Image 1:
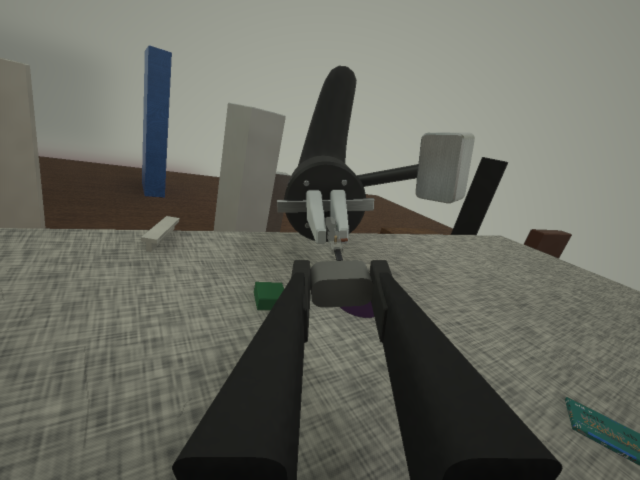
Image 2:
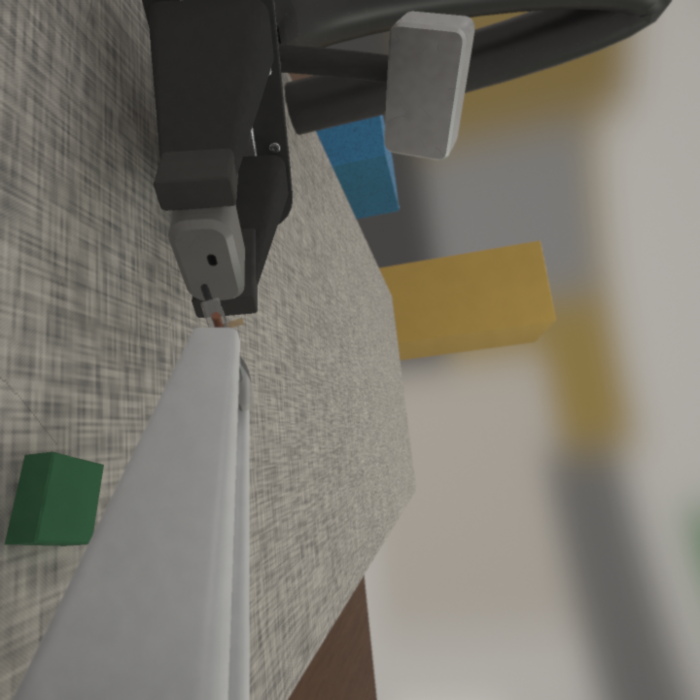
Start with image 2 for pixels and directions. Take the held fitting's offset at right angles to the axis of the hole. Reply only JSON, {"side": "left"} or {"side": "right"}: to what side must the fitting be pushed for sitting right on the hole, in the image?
{"side": "right"}

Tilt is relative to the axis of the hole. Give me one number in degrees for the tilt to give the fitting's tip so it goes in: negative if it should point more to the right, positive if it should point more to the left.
-18°
